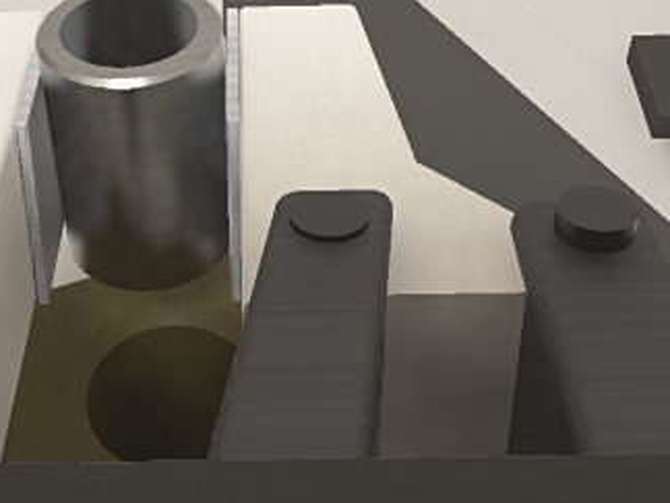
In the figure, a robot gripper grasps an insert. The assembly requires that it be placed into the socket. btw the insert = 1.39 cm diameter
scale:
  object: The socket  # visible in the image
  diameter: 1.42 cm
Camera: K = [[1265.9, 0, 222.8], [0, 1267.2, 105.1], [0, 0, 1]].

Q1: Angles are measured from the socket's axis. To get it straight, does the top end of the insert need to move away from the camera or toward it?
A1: Toward
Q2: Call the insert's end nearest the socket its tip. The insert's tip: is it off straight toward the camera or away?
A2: Toward, by 5°.
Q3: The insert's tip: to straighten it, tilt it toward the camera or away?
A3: Away, by 5°.
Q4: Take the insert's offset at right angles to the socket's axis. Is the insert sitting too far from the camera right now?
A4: Yes
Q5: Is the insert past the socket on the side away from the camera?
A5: Yes
